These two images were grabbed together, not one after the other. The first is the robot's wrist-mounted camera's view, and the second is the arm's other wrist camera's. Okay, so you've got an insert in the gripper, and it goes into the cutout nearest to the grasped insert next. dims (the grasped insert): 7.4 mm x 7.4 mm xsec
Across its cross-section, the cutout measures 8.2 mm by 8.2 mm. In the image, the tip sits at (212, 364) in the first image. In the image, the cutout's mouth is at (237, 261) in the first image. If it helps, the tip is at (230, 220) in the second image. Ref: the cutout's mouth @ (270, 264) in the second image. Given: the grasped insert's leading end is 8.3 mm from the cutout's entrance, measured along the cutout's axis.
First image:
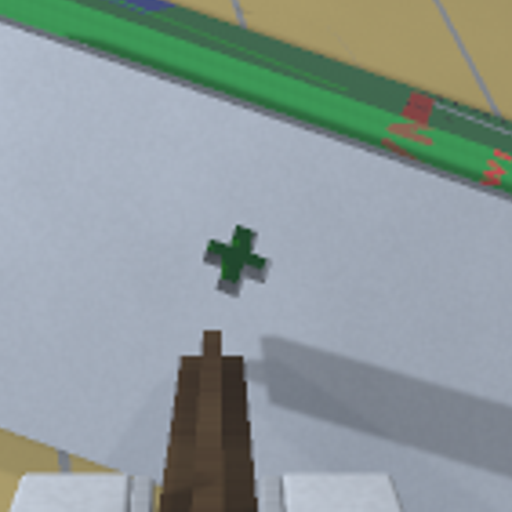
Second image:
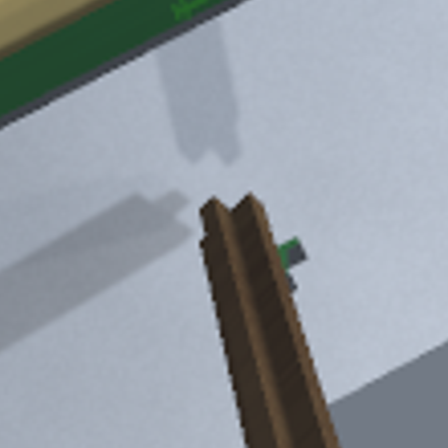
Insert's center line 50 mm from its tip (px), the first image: (209, 477)
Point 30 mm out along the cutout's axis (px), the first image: (242, 350)
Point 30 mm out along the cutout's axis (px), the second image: (279, 401)
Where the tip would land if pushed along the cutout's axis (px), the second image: (230, 191)
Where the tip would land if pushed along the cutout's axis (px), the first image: (212, 338)
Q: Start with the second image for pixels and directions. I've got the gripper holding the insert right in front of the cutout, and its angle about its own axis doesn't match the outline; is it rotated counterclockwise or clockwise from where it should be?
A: It's rotated 19° counterclockwise from where it should be.
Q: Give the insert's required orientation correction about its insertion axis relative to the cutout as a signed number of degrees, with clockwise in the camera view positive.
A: 19°
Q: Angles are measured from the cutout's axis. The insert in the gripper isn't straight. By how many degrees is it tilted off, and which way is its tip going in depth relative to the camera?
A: 7°, tip toward the camera
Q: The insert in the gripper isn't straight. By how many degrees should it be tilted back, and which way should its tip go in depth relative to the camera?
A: 7°, tip away from the camera
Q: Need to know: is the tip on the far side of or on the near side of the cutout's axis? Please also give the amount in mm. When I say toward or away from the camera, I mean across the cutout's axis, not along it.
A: Near side, 8.8 mm
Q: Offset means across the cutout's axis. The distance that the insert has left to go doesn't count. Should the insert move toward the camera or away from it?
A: away
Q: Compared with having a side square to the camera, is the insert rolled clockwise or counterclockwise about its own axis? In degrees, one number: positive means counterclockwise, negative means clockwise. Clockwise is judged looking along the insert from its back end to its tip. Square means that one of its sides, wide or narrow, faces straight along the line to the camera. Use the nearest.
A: 32
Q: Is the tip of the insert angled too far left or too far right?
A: Too far left
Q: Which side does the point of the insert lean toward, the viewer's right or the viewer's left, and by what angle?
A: The viewer's left, 7°
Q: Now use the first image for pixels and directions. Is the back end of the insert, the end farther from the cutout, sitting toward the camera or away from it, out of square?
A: Toward the camera
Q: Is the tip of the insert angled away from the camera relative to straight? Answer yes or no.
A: yes
